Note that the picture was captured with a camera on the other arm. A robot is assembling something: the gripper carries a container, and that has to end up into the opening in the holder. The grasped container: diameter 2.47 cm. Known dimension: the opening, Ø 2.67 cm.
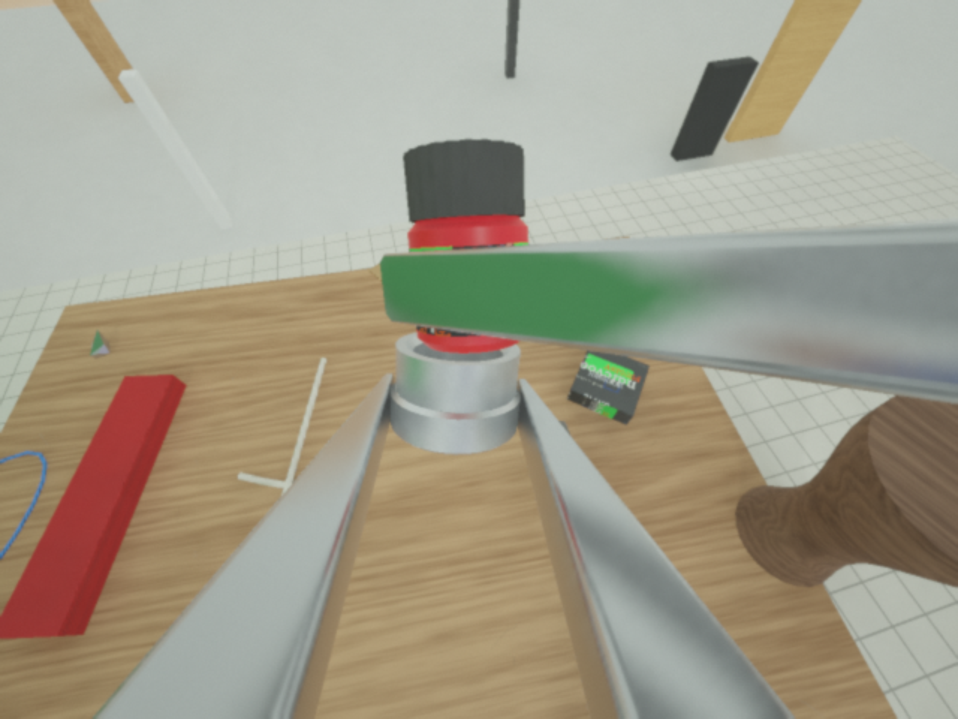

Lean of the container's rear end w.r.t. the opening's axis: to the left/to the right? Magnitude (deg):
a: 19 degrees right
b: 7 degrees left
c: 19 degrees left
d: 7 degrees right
b
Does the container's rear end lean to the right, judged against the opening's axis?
No
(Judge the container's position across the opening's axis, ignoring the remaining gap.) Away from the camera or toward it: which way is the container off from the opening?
toward
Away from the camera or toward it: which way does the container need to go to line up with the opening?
away
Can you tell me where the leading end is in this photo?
[473, 340]
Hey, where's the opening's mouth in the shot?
[458, 345]
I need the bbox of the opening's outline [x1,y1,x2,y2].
[413, 333, 503, 359]
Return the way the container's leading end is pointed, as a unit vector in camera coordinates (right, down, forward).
[0.05, 0.96, 0.28]
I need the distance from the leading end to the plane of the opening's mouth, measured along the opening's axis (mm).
9 mm
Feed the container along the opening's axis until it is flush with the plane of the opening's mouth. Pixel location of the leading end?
[471, 379]
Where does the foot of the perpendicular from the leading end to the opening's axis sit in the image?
[460, 314]
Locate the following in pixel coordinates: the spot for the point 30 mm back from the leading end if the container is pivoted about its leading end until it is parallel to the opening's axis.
[483, 194]
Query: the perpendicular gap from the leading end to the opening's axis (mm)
28 mm
